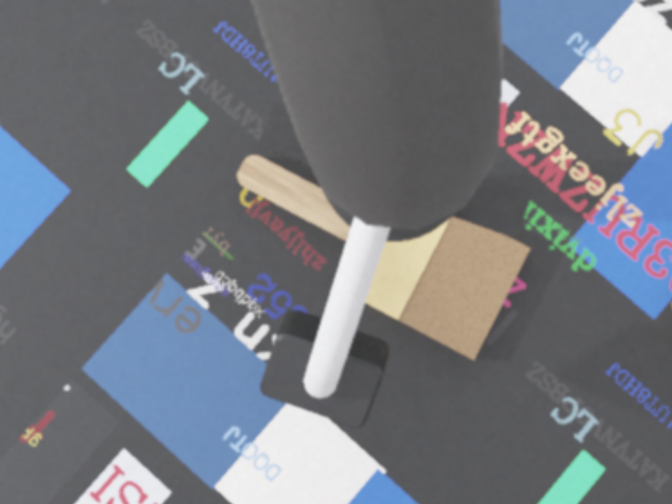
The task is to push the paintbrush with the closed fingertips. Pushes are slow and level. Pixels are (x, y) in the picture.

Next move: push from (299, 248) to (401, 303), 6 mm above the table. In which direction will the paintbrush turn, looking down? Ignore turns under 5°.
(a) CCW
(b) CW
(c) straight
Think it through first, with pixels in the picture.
In the picture, it goes mostly right.
The center of mass is at (401, 250).
The push's line passes below the center of mass.
Pushing right, below the center of mass, turns it counterclockwise.
Answer: a
